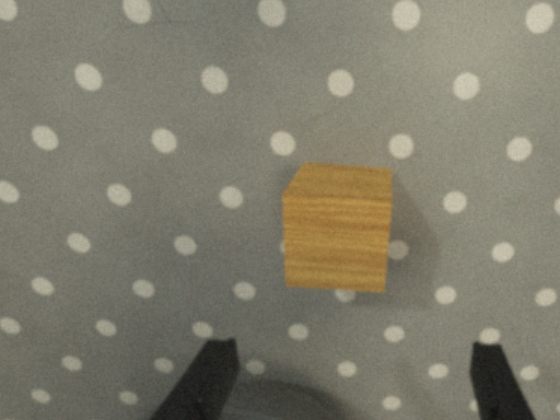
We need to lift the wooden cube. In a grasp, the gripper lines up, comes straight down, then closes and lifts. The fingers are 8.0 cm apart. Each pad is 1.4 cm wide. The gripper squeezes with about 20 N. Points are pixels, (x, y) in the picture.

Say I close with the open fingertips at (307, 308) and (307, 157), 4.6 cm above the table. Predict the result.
It's held firmly, and lifts cleanly.
